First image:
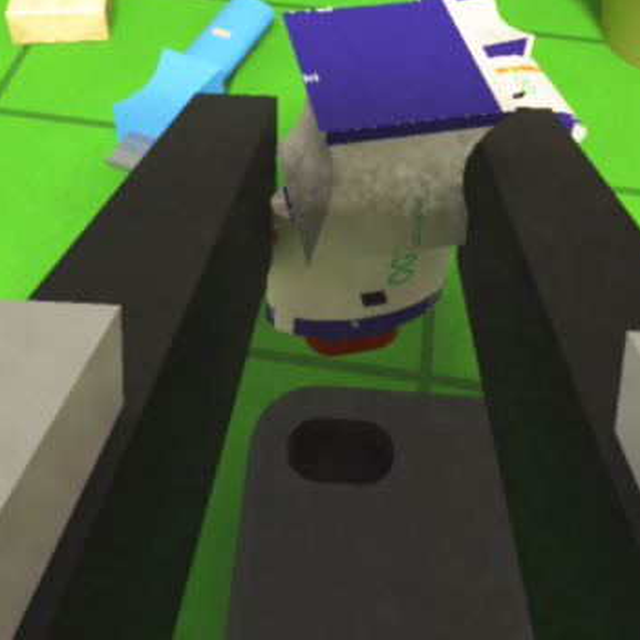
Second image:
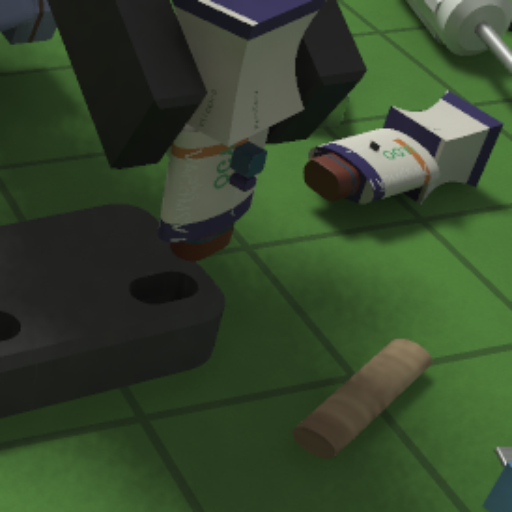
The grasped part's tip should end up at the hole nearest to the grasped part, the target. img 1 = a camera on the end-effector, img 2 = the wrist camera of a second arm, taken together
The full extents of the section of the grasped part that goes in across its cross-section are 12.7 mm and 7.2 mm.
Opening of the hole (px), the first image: (340, 450)
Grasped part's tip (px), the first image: (350, 329)
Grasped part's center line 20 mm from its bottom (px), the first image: (366, 231)
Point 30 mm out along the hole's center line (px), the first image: (351, 323)
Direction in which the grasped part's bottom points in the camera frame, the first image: [-0.08, 0.74, 0.67]
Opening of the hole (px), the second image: (163, 287)
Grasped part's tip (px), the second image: (200, 244)
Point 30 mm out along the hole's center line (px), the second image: (192, 149)
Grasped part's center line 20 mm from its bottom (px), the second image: (219, 145)
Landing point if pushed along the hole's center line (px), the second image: (184, 313)
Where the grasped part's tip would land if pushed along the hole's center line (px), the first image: (345, 392)
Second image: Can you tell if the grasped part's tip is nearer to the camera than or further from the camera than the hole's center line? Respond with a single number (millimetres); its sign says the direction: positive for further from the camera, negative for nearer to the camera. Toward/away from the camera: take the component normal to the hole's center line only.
-7.0
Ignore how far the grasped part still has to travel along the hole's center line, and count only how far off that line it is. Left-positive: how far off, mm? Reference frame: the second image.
-5.0 mm
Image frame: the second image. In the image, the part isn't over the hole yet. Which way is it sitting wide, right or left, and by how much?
Right, 5.0 mm
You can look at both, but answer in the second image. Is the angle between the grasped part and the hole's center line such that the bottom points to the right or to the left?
Right
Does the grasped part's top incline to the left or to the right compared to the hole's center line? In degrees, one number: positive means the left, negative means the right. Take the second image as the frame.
2
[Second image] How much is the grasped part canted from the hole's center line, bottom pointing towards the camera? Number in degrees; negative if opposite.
-1
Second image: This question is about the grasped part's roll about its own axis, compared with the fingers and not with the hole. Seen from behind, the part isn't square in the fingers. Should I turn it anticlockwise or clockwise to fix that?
clockwise
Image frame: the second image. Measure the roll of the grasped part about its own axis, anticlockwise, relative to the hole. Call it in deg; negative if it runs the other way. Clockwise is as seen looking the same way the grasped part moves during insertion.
17
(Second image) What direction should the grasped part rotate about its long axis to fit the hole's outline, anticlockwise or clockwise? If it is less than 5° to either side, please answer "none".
Clockwise
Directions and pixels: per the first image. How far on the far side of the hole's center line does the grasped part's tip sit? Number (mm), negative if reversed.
8.6
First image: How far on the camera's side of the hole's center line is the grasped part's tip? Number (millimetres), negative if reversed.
-8.6
